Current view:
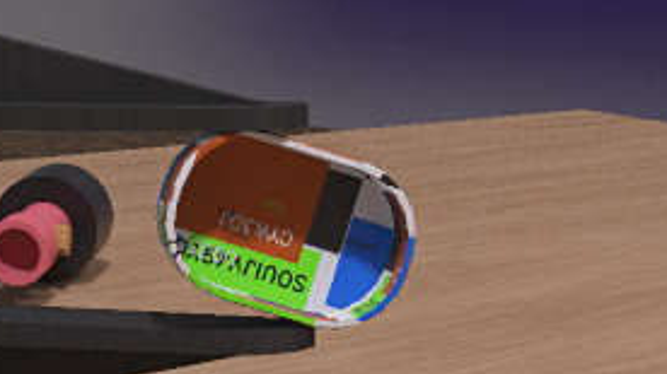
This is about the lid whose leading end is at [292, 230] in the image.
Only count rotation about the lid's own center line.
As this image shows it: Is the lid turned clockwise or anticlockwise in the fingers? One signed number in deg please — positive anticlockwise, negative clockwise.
-20
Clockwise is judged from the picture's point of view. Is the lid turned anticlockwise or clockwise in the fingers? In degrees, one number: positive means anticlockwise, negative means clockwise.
-20
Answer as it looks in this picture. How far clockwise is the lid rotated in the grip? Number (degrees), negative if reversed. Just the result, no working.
20
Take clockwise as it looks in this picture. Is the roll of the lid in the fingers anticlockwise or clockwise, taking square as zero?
Clockwise
